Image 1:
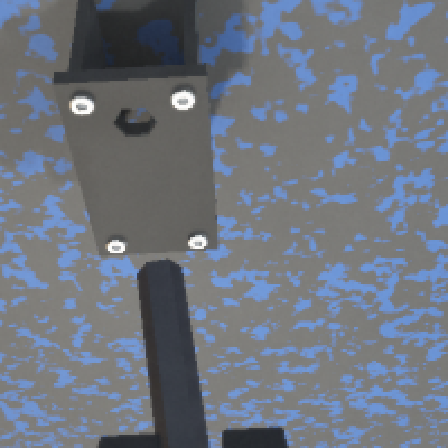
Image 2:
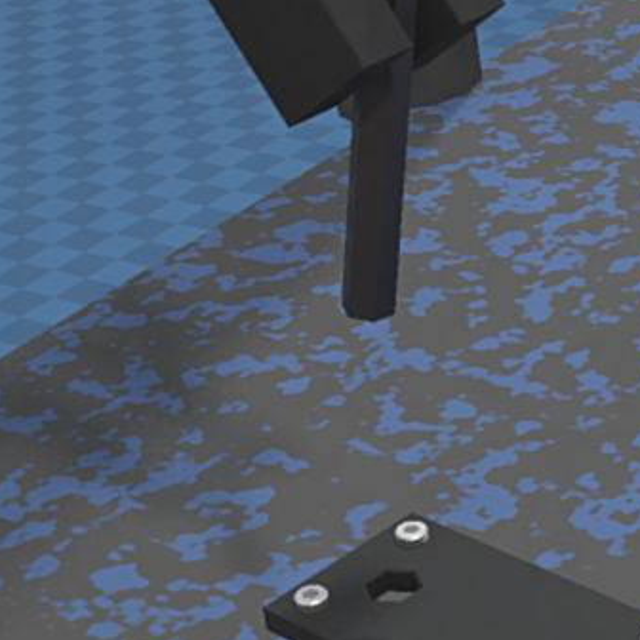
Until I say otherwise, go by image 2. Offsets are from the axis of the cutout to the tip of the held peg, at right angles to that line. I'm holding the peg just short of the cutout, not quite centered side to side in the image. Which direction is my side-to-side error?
Rightward.

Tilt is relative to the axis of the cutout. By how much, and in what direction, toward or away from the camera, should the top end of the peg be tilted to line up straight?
2° away from the camera

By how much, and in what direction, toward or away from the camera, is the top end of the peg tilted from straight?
2° toward the camera

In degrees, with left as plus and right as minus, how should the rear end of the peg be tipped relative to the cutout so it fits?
+10°

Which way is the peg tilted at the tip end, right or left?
Left

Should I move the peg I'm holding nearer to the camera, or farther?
I should move it nearer.
